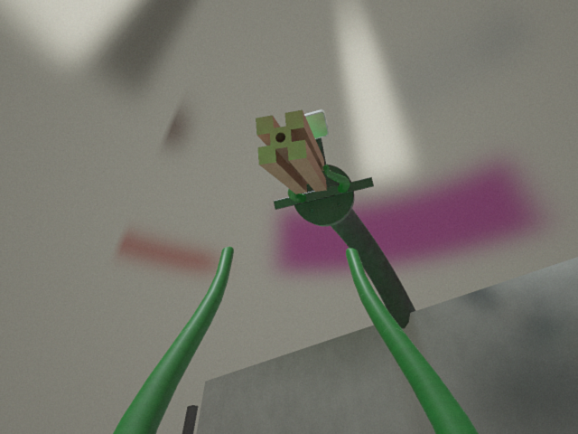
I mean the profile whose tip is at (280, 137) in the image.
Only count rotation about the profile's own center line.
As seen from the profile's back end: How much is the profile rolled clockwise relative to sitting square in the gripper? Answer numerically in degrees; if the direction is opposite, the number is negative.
-7
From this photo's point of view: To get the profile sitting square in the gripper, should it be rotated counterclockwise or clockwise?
counterclockwise
